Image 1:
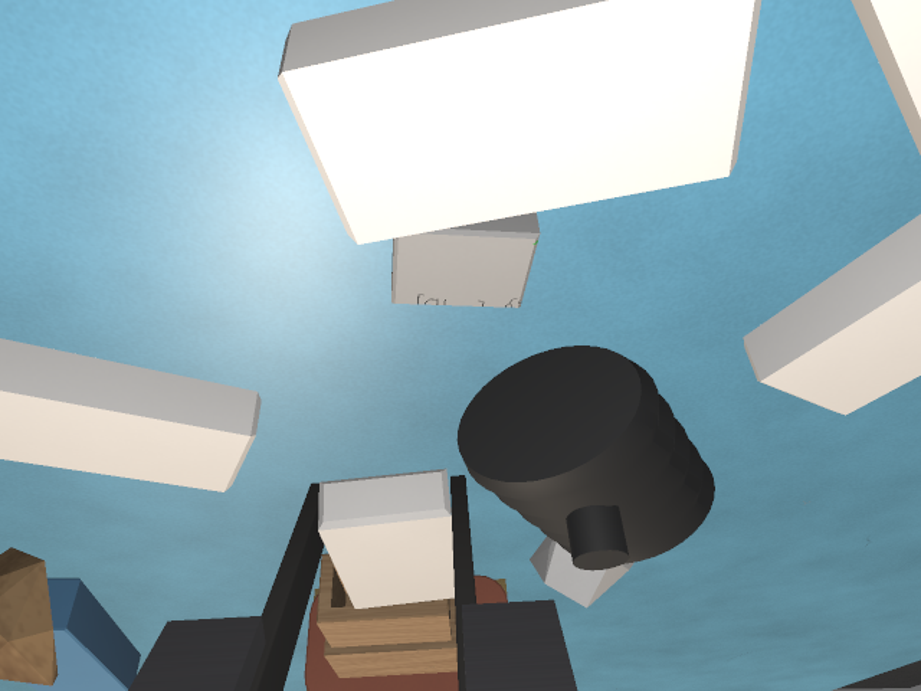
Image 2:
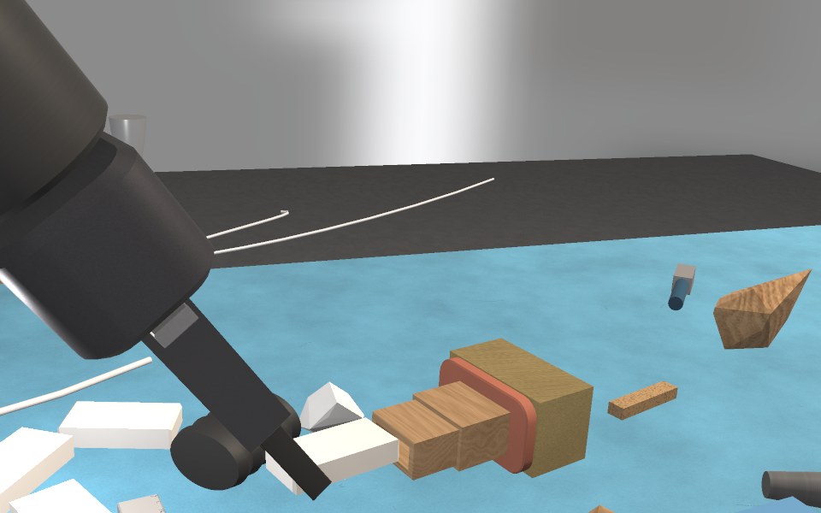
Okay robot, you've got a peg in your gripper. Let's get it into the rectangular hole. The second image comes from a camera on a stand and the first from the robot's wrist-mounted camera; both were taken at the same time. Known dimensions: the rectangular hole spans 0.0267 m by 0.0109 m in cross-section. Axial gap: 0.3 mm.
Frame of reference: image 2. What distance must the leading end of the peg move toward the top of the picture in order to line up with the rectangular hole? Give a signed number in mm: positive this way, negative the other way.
-4
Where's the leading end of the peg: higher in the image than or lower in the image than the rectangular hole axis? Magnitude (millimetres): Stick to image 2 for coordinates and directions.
Higher, 4 mm
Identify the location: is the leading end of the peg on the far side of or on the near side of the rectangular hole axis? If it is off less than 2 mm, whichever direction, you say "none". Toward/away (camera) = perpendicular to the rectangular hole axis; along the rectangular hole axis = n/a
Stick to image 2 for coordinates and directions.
Far side
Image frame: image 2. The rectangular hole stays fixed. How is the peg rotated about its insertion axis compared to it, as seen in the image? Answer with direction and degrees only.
counterclockwise 3 degrees
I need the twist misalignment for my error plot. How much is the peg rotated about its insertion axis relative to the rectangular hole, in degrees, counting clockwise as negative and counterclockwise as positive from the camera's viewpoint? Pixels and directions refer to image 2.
3°
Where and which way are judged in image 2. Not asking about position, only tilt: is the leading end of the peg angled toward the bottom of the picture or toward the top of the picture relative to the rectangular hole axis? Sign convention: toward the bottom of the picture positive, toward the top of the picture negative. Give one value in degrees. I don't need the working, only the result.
0
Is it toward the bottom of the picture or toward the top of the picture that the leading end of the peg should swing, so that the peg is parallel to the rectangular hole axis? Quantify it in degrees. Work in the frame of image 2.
0°
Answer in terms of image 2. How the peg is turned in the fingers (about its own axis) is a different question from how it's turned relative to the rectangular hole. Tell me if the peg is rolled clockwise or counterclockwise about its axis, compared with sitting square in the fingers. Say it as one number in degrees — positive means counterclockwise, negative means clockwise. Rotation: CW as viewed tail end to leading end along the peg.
3
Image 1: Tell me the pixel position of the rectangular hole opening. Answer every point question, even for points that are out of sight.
[383, 583]
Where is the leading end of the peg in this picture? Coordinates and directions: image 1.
[406, 584]
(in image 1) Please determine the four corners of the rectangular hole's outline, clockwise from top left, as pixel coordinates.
[333, 565], [433, 560], [434, 602], [330, 607]
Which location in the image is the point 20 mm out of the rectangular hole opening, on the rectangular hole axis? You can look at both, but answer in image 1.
[374, 555]
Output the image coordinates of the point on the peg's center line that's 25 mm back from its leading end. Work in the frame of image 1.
[396, 547]
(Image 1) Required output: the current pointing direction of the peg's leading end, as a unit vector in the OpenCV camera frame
[0.02, 0.62, 0.79]
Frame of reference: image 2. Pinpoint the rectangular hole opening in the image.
[391, 445]
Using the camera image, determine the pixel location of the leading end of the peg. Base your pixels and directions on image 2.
[383, 438]
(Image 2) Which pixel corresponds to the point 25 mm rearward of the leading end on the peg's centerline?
[335, 453]
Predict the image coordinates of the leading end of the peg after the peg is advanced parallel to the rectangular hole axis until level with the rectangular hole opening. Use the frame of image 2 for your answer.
[384, 438]
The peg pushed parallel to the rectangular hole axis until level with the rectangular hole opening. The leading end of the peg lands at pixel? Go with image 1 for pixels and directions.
[406, 584]
